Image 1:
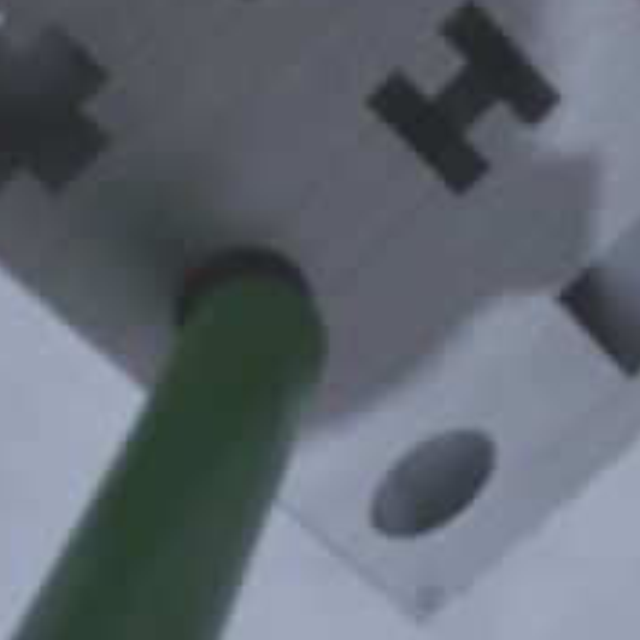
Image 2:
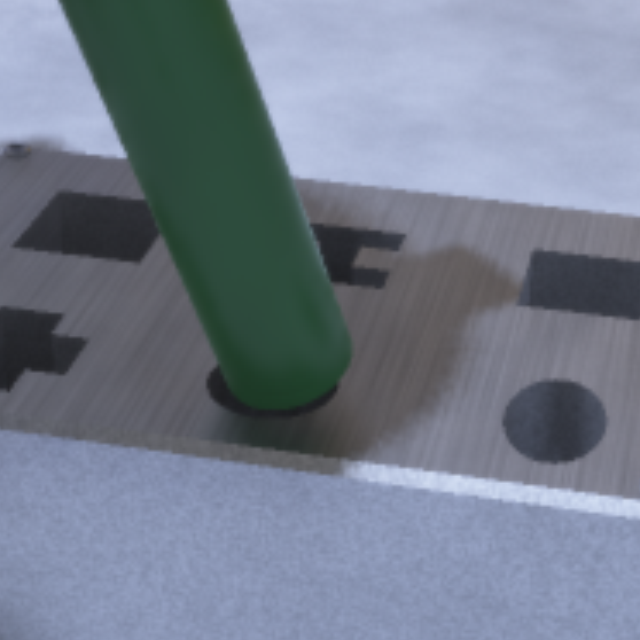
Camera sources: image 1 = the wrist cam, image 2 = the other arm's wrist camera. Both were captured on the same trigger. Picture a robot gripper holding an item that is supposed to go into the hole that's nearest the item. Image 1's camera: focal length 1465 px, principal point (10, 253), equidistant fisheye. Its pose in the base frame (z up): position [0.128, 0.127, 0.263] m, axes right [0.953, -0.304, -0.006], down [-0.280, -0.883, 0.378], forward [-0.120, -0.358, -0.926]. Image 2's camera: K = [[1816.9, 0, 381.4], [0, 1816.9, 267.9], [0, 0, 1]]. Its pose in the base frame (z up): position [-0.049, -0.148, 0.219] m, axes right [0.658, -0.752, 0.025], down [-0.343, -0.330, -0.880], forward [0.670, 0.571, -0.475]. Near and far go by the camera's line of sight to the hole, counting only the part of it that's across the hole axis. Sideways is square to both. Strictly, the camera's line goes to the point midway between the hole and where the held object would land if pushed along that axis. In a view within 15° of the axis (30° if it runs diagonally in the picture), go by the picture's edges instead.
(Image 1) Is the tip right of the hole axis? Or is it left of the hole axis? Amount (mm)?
right, 1 mm
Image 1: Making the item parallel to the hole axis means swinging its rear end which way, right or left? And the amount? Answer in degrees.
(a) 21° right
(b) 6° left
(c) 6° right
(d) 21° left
a
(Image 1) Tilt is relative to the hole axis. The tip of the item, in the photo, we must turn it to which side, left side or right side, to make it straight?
left
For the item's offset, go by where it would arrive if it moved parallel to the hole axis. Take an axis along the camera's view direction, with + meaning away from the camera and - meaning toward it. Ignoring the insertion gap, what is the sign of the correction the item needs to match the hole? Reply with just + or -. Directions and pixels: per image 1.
-
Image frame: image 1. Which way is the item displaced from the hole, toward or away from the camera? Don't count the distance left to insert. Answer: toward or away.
away
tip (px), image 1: (258, 340)
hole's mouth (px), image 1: (244, 311)
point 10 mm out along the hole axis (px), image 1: (253, 340)
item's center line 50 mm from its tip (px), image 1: (170, 531)
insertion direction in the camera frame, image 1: [0.01, -0.38, 0.93]
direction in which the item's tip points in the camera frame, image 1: [0.36, -0.42, 0.84]
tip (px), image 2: (289, 360)
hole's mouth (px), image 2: (272, 382)
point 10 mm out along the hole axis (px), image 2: (272, 329)
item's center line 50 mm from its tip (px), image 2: (194, 123)
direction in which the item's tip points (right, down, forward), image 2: [0.24, 0.71, 0.66]
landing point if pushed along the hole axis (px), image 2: (289, 387)
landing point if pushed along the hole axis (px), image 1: (253, 326)
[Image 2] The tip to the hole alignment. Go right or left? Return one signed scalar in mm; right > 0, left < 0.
-3
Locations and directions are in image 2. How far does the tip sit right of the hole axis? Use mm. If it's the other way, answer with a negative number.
3
